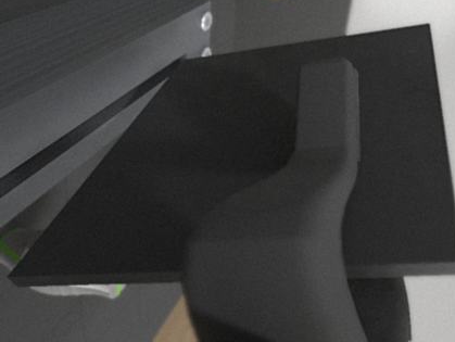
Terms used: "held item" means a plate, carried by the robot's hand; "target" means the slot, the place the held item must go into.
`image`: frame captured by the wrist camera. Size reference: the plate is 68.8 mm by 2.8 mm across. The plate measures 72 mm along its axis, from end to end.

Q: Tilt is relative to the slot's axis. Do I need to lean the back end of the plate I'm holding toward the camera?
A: No.

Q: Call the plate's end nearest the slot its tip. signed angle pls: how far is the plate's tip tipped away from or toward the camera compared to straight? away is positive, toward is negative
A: +11°

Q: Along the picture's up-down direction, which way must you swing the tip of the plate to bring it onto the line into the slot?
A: Upward

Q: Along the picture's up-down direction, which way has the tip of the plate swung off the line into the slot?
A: Downward

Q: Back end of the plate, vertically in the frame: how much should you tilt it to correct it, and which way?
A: 19°, down

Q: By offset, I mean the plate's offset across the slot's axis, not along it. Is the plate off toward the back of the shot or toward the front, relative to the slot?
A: Toward the front

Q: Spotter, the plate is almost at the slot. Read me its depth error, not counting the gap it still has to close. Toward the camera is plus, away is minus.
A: +8.1 mm

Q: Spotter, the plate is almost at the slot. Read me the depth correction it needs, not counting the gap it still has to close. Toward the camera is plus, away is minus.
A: -8.1 mm

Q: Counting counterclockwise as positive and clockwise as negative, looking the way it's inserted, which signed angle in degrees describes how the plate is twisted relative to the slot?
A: 9°

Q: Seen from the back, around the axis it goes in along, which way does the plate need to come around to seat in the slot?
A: Clockwise

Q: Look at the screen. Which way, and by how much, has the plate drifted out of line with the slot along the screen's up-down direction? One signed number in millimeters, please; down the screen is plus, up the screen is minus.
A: +6.6 mm

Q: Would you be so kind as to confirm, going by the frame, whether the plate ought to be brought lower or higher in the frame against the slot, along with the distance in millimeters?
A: Higher, 6.6 mm

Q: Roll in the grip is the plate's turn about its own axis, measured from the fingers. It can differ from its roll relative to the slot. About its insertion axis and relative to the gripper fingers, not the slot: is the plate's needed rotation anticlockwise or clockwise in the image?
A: anticlockwise
